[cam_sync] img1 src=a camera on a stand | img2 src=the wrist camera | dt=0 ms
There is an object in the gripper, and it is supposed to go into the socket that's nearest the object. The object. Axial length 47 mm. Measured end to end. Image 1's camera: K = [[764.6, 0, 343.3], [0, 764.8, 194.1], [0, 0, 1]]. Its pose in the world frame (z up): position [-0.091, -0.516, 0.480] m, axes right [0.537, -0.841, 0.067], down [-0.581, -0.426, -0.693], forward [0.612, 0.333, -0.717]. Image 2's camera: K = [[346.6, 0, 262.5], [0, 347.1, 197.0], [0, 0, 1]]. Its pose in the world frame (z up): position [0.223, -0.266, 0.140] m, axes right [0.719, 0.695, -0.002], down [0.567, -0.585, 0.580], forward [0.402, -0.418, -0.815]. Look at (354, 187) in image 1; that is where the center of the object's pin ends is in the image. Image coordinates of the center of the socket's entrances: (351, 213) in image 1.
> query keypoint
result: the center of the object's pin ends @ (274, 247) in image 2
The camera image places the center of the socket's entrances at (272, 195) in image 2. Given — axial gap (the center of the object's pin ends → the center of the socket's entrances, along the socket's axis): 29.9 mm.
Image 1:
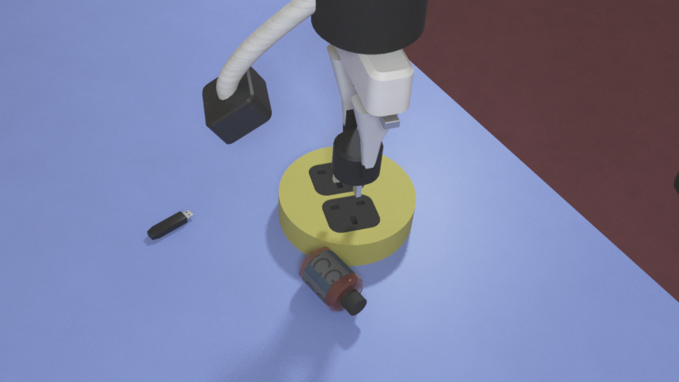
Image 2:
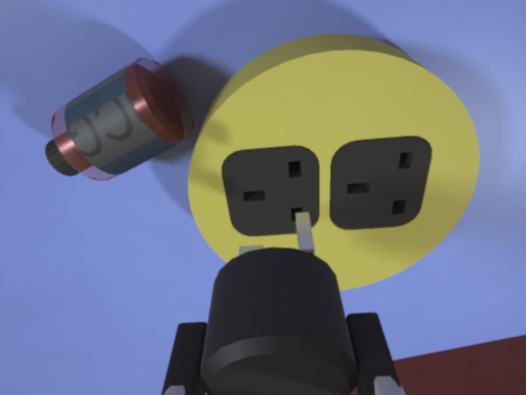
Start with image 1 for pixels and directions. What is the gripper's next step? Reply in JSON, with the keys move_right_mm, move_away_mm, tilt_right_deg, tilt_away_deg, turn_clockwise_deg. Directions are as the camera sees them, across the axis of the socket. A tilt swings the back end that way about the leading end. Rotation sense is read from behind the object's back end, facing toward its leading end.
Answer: {"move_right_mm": -0.1, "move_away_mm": -0.1, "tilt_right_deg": 0, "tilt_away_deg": 0, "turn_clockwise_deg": 0}
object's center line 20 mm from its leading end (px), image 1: (355, 168)
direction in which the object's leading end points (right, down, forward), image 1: [-0.06, 0.69, 0.72]
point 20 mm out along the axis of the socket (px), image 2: (273, 227)
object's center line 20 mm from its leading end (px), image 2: (276, 296)
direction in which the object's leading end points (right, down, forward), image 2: [0.00, -0.58, 0.82]
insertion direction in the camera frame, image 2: [0.00, -0.58, 0.81]
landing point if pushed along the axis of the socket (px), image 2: (272, 195)
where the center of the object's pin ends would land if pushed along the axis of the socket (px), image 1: (351, 213)
